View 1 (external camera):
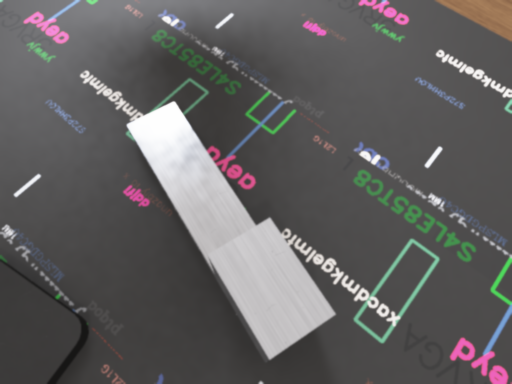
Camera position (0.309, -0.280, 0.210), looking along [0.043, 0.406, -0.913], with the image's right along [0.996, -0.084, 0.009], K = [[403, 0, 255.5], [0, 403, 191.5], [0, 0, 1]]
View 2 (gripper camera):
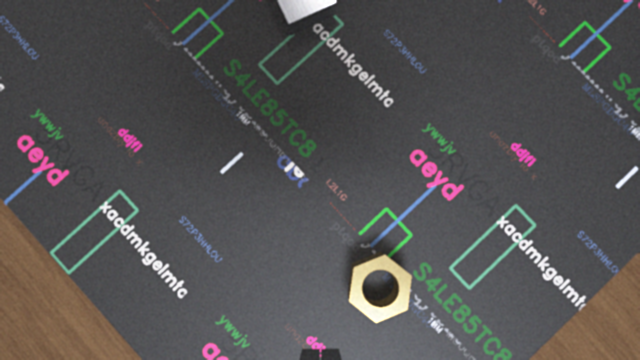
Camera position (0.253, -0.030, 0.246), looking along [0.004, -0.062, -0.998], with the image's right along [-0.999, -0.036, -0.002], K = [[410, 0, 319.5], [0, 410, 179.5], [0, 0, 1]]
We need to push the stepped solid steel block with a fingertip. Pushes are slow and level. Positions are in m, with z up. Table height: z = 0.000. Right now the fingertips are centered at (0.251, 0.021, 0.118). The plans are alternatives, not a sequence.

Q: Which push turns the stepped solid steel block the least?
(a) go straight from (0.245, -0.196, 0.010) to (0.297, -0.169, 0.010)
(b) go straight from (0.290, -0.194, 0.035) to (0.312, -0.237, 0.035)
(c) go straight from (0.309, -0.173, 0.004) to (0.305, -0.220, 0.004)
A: (b)
